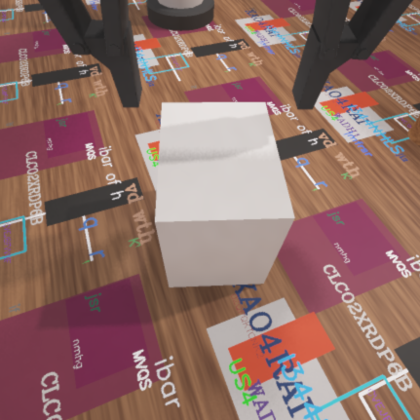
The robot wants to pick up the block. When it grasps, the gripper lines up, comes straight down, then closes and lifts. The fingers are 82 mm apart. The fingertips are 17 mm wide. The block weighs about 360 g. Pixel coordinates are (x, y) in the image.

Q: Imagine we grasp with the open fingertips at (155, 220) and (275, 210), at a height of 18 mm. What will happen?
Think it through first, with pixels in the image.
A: Way in: clear.
The fingers overlap it by 60 mm from their tips.
Width at the pads: 66 mm
Once gripped, the pads press on it about 10° from head-on.
Weight: about 360 g
Center of mass: (215, 197), 1 mm horizontally from the middle of where it's gripped
The pads can hold that.
Answer: It's held firmly, and lifts cleanly.
